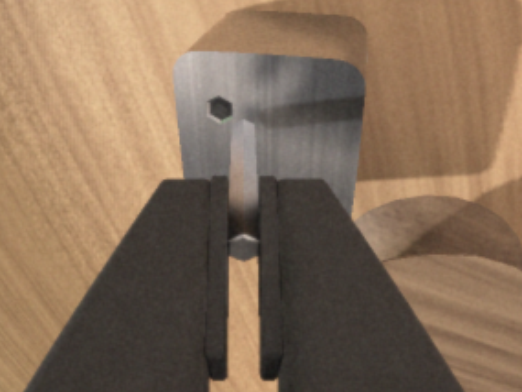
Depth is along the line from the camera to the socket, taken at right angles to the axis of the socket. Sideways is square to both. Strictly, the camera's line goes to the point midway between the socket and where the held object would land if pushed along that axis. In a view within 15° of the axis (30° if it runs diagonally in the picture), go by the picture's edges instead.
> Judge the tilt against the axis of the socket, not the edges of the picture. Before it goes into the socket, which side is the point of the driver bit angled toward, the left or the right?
It's angled toward the left.
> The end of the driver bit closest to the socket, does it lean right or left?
It leans left.
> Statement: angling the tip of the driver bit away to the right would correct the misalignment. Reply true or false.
true
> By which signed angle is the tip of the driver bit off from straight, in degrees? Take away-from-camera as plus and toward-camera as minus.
+8°
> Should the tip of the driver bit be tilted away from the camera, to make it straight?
No
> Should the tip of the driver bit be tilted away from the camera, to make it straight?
No
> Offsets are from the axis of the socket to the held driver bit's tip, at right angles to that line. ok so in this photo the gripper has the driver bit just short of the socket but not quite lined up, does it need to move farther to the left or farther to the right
farther to the left
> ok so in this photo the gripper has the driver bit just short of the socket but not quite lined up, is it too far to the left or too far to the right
too far to the right
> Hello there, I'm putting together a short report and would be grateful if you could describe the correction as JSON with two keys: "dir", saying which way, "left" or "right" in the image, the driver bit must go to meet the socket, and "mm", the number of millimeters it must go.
{"dir": "left", "mm": 5.5}
